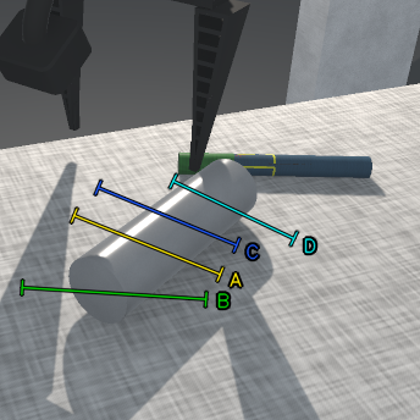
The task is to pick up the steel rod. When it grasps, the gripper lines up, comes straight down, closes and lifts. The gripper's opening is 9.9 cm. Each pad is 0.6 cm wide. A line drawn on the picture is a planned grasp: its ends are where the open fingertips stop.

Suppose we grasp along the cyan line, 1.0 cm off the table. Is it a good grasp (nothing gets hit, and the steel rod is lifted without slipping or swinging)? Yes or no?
No
